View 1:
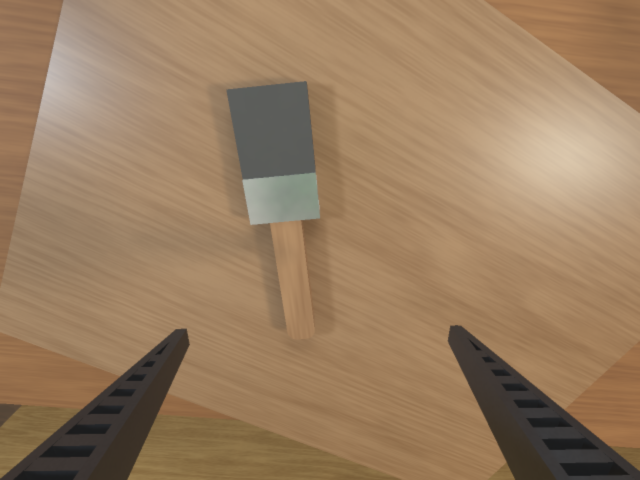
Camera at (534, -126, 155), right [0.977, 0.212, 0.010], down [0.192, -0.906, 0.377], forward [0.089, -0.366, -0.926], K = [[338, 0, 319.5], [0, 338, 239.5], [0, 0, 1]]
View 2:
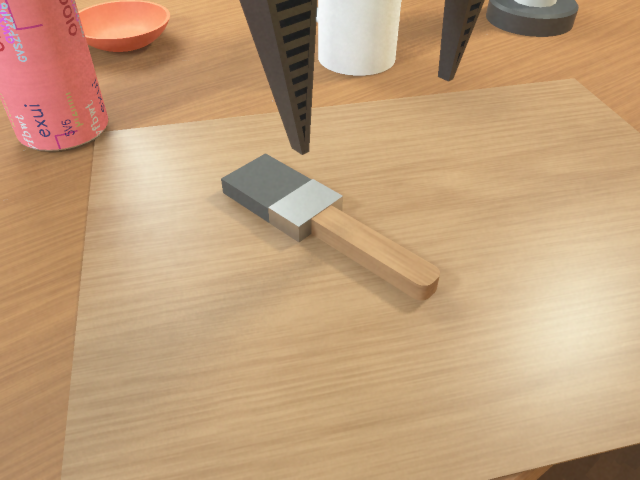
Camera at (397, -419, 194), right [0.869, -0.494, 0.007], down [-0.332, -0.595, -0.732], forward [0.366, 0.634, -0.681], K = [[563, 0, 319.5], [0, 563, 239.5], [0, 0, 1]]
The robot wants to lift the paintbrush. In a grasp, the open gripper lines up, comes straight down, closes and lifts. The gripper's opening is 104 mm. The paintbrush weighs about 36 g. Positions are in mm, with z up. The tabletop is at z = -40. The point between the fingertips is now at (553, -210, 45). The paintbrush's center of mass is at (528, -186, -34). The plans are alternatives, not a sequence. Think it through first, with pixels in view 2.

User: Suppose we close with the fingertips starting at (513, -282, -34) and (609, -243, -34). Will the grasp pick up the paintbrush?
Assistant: Open fingertips: (381, 334) and (475, 227)
Their height above the table: 6 mm
Way in: clear.
The fingers overlap it by 6 mm from their tips.
Width at the pads: 17 mm
Once gripped, the pads press on it head-on.
Weight: about 36 g
Center of mass: (315, 215), 84 mm horizontally from the middle of where it's gripped
The pads can hold that.
Answer: Yes

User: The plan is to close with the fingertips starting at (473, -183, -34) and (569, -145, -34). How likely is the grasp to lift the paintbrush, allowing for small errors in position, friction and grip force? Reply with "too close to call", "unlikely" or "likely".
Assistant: Open fingertips: (230, 242) and (337, 162)
Their height above the table: 6 mm
Way in: clear.
The fingers overlap it by 7 mm from their tips.
Width at the pads: 40 mm
Once gripped, the pads press on it head-on.
Weight: about 36 g
Center of mass: (315, 215), 22 mm horizontally from the middle of where it's gripped
The pads can hold that.
Answer: likely
